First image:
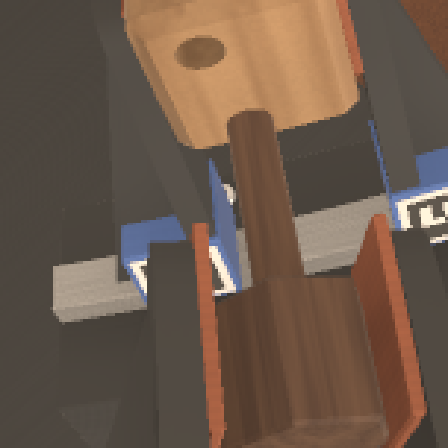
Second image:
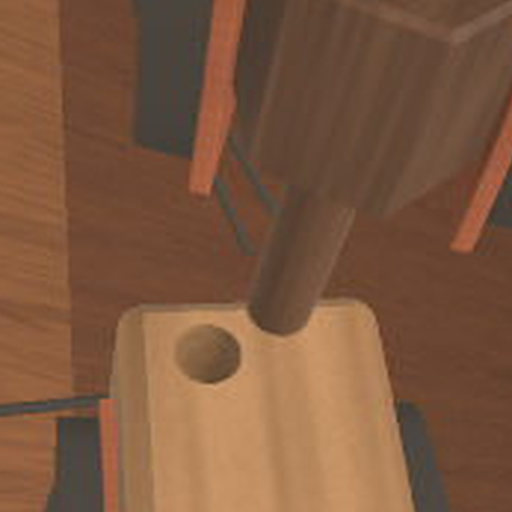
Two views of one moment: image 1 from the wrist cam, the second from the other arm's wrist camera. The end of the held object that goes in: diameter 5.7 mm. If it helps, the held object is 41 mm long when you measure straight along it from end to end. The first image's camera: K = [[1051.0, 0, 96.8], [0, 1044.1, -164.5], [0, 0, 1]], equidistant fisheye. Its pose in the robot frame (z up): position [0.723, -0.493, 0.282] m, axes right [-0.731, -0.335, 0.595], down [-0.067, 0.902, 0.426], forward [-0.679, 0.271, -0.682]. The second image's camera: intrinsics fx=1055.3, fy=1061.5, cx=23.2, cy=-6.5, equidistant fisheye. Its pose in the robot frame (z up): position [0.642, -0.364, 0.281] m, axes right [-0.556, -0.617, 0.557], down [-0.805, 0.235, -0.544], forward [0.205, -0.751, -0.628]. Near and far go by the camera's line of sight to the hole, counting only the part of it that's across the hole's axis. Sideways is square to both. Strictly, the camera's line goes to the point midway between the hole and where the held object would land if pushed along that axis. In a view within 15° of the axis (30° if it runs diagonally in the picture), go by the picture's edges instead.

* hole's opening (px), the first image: [200, 53]
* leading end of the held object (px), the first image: [249, 123]
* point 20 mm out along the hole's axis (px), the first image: [217, 184]
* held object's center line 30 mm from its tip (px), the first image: [291, 350]
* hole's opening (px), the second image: [207, 353]
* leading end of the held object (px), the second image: [279, 306]
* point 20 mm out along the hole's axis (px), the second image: [240, 228]
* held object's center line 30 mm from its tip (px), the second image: [367, 62]
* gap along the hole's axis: 11 mm
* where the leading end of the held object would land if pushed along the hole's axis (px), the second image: [257, 369]
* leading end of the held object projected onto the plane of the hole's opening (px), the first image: [238, 53]
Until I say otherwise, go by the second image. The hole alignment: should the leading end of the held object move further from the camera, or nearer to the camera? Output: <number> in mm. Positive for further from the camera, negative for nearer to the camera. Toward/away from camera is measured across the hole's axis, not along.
0
